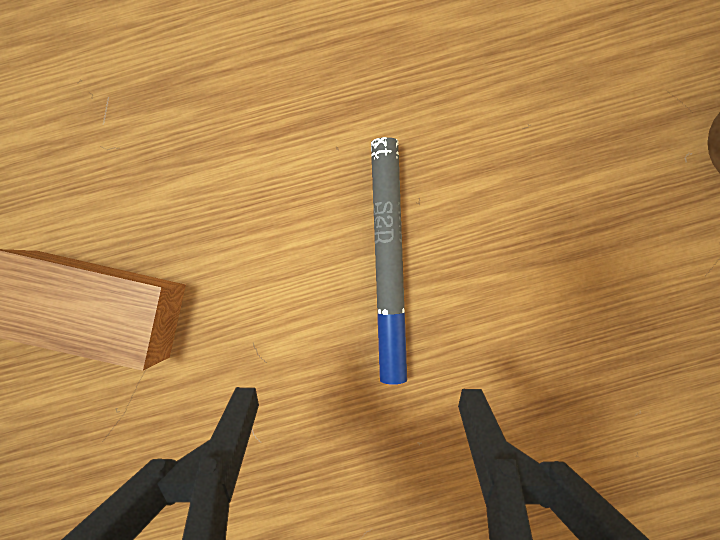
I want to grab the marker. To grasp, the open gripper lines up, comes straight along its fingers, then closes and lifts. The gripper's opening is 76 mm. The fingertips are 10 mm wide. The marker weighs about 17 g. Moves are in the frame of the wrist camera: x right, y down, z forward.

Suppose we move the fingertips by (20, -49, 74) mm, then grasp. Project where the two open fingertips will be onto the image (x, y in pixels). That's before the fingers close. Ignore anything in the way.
(328, 267) and (459, 268)

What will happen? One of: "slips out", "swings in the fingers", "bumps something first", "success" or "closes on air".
success

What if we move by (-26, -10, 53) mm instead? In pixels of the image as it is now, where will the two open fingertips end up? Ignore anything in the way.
(237, 341) and (382, 342)

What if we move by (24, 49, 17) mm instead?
(325, 497) and (504, 498)
